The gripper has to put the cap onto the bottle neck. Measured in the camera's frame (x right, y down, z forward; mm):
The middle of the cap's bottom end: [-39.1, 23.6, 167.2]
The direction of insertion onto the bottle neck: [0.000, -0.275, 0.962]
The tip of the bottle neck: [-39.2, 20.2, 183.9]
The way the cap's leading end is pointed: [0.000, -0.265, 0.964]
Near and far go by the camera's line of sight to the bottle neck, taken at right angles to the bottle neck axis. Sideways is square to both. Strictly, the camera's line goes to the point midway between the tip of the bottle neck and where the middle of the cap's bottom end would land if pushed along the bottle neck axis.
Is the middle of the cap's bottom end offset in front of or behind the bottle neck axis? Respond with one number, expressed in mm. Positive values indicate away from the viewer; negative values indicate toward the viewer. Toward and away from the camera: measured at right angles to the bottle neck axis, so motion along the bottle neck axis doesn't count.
-1
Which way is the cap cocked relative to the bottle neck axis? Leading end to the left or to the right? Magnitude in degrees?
0°
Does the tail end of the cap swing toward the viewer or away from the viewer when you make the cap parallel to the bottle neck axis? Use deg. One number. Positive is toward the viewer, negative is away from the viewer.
0
